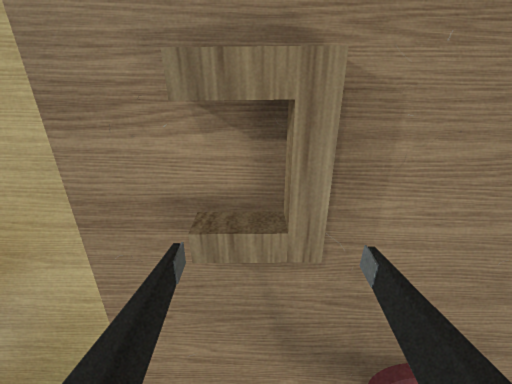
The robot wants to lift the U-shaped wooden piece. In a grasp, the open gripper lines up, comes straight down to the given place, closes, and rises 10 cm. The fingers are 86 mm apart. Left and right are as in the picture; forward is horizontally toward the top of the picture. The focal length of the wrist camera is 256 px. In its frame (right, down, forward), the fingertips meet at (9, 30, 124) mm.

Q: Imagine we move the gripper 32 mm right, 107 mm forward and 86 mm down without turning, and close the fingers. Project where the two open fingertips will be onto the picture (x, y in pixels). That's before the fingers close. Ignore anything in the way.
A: (252, 20) and (393, 23)

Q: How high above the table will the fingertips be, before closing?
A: 10 mm

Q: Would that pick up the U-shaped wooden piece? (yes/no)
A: no

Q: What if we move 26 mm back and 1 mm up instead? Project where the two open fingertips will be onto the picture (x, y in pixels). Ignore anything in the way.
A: (190, 294) and (353, 297)

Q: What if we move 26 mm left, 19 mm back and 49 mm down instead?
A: (168, 228) and (292, 230)
